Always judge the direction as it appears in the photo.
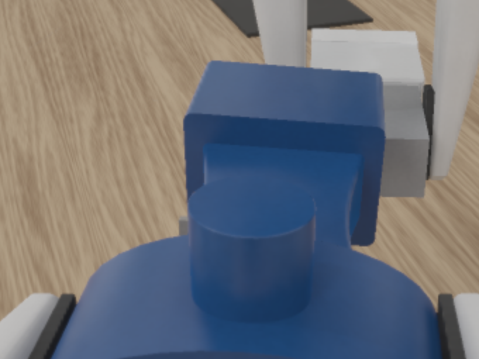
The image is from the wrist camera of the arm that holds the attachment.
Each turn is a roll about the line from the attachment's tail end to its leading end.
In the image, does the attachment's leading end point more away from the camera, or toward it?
away
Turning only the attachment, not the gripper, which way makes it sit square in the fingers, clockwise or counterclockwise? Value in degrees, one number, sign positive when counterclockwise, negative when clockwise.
4
